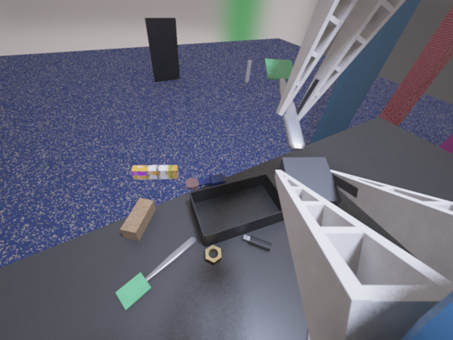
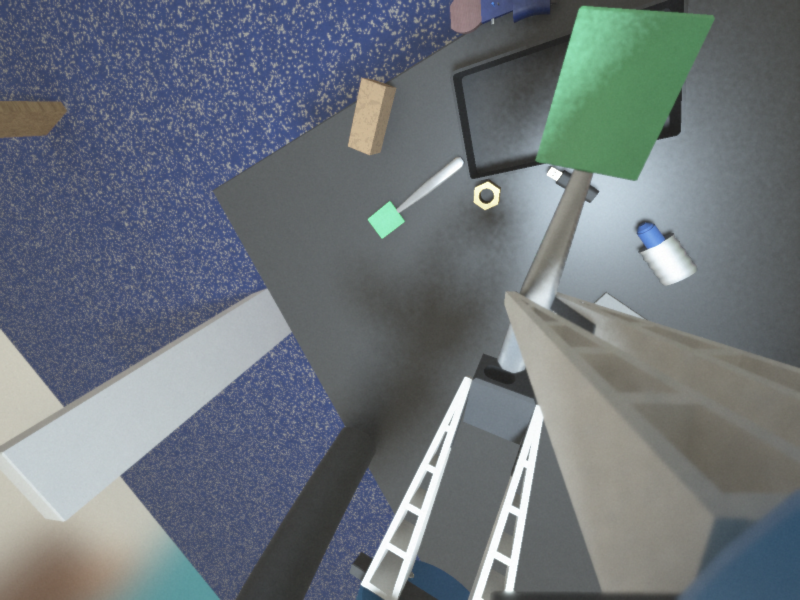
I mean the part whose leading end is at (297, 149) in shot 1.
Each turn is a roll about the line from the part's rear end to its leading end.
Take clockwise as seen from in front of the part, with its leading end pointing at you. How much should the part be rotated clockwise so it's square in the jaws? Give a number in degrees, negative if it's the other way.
24.9
